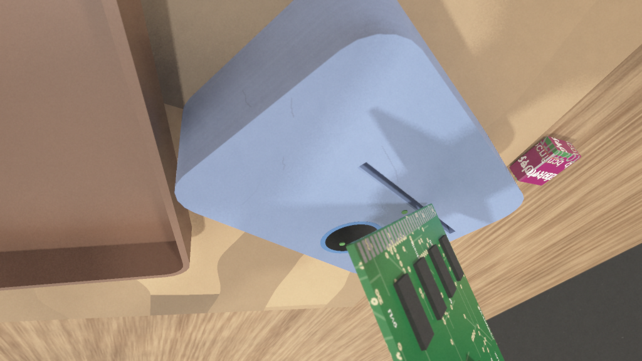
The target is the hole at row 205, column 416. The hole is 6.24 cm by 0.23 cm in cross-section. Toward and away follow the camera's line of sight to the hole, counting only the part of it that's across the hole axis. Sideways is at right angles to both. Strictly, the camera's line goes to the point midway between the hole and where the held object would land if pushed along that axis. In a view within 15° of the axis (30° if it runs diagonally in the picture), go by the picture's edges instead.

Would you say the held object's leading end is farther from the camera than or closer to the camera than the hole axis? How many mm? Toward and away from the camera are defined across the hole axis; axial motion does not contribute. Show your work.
Leading end at (401, 217), hole at (416, 205)
Gap along the axis ≈ 16.0 mm
Pushed straight in, it lands at (384, 167)
Its miss has a component of 46.1 px closer to the camera
Scale that way ≈ 1.8 px/mm
Offset = 46.1 / 1.8 = 25.6 mm
Final answer: Closer, 25.6 mm
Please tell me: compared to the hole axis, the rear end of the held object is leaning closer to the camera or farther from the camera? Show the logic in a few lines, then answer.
If it were straight, the held object would be seen about 62° from end-on
It's seen about 91° from end-on
Its rear end leans 91 - 62 = 29° farther from the camera, so its leading end points closer to the camera
Final answer: Farther
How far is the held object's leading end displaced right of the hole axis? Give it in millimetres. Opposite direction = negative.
-4.8
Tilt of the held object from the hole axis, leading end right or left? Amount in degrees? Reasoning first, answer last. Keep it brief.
Leading end at (401, 217)
30 mm back along its center line: (455, 338)
If it were straight, that would be at (446, 349)
The difference has a component of 11.2 px right
At about 4.82 px/mm, that's 11.2 / 4.82 = 2.3 mm
Its rear end leans asin(2.3 / 30) = 4° that way, so its leading end points left
Final answer: Left, 4 degrees
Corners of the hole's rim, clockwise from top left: (360, 168), (367, 163), (455, 231), (449, 234)
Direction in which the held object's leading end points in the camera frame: [-0.38, -0.91, 0.15]
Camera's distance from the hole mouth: 12.2 cm
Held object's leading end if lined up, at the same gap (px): (433, 250)
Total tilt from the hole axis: 30 degrees
